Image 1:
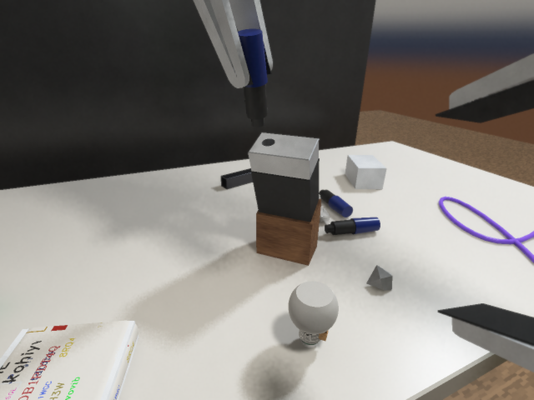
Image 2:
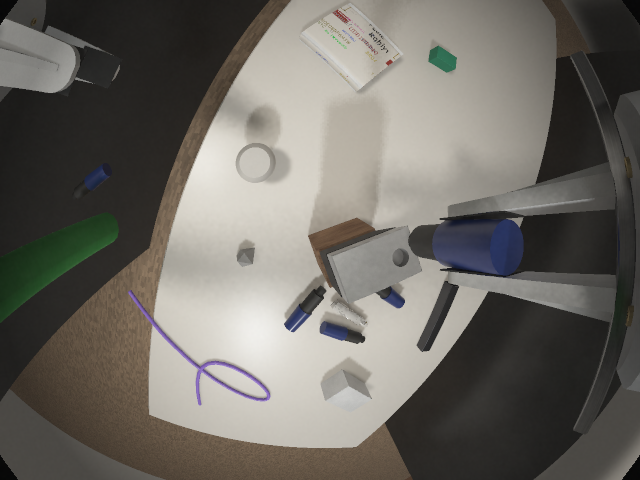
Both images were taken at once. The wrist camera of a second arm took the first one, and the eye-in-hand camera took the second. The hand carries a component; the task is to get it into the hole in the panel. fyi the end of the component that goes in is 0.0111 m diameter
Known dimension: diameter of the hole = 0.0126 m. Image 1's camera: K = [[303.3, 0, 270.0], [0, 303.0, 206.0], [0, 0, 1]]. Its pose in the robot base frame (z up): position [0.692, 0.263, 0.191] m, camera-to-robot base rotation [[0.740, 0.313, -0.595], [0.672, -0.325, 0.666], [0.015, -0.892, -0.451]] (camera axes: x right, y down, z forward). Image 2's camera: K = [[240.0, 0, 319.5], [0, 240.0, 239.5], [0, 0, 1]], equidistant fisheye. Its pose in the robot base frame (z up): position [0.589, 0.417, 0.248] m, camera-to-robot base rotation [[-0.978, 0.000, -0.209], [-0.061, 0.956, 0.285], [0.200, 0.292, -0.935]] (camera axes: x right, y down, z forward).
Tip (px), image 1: [258, 124]
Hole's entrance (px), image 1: [268, 142]
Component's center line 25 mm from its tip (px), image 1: [255, 96]
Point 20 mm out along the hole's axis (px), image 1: [265, 123]
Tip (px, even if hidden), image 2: [416, 240]
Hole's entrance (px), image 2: [400, 257]
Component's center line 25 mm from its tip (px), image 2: [438, 242]
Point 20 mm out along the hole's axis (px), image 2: [414, 259]
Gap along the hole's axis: 2.4 cm
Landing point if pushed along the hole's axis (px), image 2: [399, 241]
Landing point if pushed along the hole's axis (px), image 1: [261, 148]

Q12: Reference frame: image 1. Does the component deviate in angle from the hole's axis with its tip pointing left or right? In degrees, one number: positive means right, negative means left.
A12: -3

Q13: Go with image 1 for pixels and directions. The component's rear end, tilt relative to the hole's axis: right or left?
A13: Right

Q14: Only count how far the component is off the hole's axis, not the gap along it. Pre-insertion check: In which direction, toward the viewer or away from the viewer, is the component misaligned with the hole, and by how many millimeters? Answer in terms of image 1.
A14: Toward the viewer, 8 mm

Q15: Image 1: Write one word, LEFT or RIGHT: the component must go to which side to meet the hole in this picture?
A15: RIGHT

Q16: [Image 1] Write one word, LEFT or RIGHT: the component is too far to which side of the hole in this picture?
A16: LEFT

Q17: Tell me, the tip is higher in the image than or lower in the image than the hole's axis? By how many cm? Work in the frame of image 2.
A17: 1.1 cm higher

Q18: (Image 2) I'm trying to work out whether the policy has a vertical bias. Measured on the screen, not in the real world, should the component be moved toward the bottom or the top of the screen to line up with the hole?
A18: Bottom
